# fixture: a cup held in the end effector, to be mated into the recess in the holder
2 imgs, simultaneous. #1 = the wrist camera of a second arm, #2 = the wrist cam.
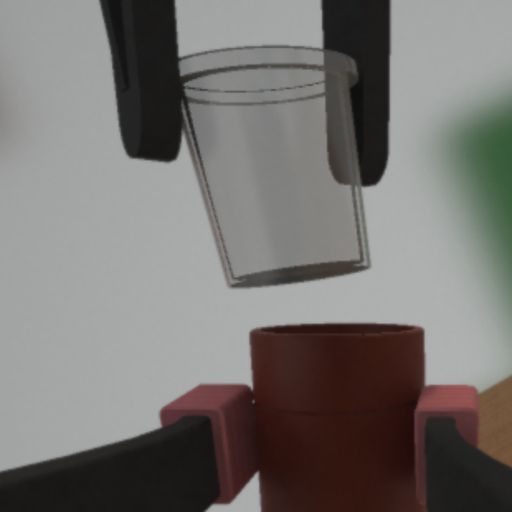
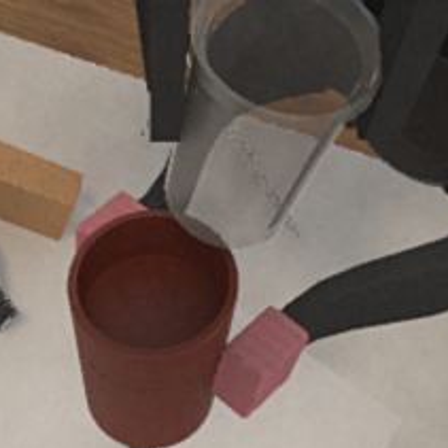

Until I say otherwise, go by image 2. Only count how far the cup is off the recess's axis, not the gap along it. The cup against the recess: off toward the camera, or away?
away

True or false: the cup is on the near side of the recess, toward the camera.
False

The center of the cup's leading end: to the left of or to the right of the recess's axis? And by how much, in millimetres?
right, 12.0 mm

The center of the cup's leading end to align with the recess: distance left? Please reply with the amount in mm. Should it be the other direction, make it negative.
12.0
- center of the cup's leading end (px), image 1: [301, 276]
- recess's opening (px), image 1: [339, 328]
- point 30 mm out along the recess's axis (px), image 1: [333, 161]
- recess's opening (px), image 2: [152, 280]
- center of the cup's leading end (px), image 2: [227, 194]
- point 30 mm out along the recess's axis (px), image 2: [155, 158]
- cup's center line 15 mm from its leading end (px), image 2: [255, 125]
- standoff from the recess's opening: 9.6 mm
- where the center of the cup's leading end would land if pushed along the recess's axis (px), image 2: [221, 230]
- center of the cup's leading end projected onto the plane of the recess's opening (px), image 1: [304, 336]

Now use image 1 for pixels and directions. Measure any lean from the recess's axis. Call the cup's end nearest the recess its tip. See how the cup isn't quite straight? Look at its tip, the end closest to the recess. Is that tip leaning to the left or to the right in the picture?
Right

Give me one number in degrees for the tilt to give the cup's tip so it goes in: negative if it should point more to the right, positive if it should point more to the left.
+8.2°
